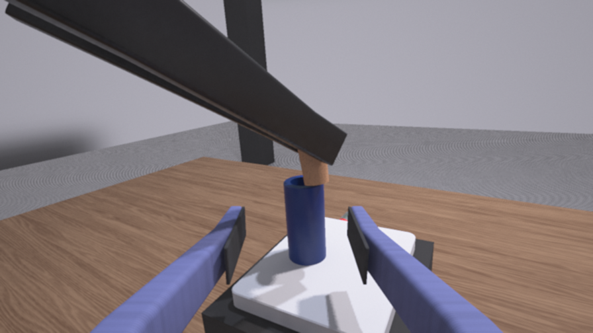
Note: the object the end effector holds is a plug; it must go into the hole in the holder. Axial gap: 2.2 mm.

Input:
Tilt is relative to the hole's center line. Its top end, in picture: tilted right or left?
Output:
left

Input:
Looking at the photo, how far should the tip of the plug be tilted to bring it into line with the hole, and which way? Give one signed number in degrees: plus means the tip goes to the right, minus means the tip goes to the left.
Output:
-6°

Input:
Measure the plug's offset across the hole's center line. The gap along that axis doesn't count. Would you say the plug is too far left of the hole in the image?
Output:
No

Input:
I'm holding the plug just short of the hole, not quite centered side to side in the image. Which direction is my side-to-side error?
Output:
Rightward.

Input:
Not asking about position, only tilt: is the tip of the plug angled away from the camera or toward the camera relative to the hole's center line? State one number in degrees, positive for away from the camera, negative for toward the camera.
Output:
-10

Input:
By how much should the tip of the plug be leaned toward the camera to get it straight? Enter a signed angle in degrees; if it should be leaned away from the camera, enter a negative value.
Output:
-10°

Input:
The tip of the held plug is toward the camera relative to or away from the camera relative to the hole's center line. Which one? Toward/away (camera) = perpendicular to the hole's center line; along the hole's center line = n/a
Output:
Toward

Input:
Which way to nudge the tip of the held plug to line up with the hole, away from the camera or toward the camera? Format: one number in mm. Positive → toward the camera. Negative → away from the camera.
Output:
-9.5

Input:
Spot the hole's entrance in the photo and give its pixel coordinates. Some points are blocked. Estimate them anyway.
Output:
[303, 181]

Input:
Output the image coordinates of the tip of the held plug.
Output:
[316, 182]

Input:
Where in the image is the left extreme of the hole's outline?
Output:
[290, 181]

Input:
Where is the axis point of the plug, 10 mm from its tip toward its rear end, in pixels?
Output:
[313, 162]

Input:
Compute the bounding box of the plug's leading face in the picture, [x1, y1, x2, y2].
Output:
[304, 180, 329, 185]

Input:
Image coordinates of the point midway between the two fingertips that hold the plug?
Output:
[318, 143]

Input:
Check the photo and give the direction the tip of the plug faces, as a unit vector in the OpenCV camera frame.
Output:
[0.15, 0.98, 0.12]

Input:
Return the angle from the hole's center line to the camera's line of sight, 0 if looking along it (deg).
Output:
70 degrees

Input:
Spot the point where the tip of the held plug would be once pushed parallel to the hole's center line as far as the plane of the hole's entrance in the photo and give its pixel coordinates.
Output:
[317, 187]
